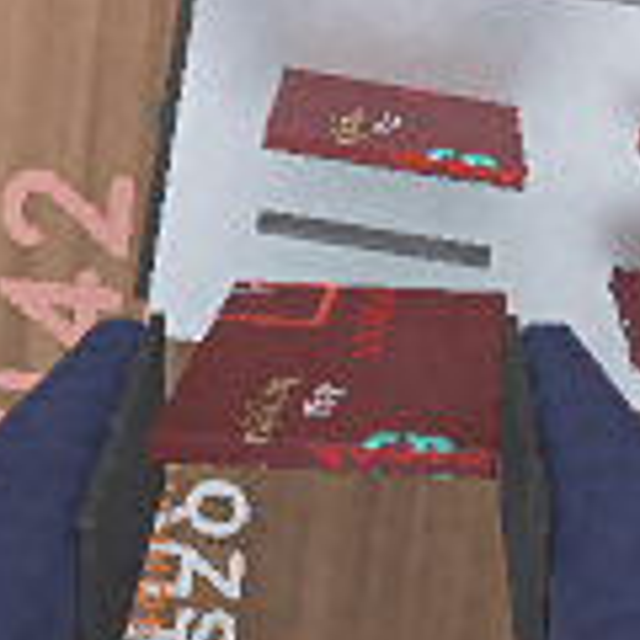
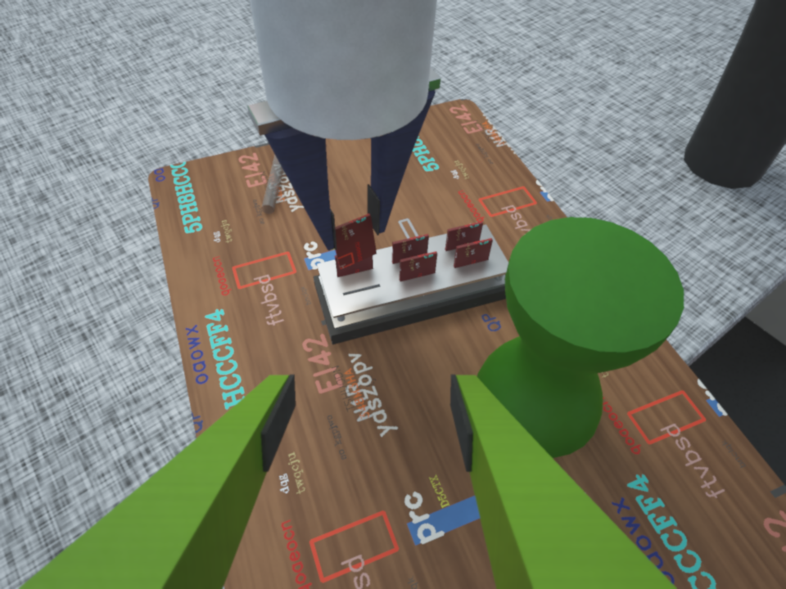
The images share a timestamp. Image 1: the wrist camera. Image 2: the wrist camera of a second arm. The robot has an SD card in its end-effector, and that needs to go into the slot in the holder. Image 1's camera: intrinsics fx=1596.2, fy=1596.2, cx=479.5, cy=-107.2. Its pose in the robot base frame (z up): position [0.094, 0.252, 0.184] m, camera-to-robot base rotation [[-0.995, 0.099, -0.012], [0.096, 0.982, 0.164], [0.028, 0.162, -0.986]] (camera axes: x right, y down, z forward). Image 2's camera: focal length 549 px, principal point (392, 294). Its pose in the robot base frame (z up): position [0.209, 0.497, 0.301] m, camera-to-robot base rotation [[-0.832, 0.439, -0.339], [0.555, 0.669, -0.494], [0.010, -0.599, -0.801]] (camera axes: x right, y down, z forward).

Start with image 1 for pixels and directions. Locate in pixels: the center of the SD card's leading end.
(371, 296)

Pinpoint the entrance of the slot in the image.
(374, 239)

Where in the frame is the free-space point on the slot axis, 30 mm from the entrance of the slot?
(361, 372)

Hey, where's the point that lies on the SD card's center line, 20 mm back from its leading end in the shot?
(343, 387)

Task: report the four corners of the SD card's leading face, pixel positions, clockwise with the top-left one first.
(236, 279), (507, 291), (506, 314), (236, 302)

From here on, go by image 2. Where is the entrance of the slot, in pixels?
(361, 289)

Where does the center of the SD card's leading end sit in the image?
(358, 260)

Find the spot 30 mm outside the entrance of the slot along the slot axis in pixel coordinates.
(359, 258)

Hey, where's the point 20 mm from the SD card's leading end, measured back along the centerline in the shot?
(353, 237)

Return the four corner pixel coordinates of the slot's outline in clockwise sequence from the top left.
(342, 292), (379, 283), (380, 286), (343, 296)

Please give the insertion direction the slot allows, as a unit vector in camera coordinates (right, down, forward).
[-0.01, 0.60, 0.80]

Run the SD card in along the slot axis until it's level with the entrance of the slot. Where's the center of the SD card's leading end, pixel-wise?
(359, 284)

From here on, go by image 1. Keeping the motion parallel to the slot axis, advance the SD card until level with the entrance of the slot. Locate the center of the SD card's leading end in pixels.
(380, 202)

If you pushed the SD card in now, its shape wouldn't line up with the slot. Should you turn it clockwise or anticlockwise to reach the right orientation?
Turn it clockwise.

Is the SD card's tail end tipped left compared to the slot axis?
yes

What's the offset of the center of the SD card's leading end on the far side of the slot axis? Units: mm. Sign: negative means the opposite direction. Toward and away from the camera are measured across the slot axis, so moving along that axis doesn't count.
-4.1

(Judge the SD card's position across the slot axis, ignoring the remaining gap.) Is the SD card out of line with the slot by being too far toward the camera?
Yes

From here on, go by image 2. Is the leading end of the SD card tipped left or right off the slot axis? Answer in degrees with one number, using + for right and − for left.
5

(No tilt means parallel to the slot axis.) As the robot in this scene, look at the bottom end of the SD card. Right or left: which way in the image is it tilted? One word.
right
